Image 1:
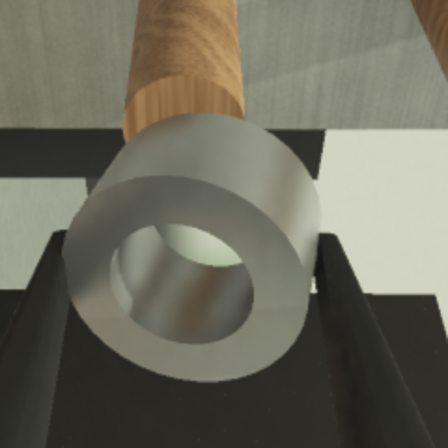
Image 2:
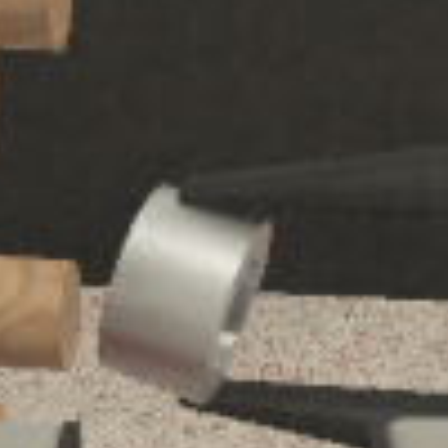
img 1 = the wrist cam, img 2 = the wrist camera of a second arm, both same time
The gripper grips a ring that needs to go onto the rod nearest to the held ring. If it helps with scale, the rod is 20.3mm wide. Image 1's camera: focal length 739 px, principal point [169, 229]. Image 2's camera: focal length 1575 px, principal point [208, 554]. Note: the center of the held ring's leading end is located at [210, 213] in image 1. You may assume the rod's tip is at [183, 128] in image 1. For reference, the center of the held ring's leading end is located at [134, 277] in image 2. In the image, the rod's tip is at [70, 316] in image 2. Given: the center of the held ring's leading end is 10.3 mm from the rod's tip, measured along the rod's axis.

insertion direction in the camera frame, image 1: [0.03, -0.68, 0.73]
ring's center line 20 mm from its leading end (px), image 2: [234, 313]
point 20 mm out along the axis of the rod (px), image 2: [178, 323]
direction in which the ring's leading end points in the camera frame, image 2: [-0.93, -0.35, 0.11]
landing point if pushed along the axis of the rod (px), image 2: [79, 273]
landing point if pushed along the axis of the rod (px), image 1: [210, 173]
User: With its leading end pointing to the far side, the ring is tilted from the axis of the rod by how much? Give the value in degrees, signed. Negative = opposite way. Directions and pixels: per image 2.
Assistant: +4.0
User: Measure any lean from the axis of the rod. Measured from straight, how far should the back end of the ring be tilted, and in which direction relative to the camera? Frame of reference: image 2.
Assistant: 4.0°, away from the camera
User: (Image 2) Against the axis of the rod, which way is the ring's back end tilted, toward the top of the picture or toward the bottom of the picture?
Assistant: down
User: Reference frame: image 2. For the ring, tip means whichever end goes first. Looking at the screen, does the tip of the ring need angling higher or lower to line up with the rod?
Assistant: Lower
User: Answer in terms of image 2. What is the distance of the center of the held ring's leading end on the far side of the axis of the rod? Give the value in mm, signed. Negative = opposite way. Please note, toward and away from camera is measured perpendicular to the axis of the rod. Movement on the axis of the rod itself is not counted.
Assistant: +6.8
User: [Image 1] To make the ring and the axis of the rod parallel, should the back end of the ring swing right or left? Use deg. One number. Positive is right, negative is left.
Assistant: +13.0
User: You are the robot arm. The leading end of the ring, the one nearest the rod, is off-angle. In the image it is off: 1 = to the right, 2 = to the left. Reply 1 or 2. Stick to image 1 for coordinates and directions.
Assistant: 1
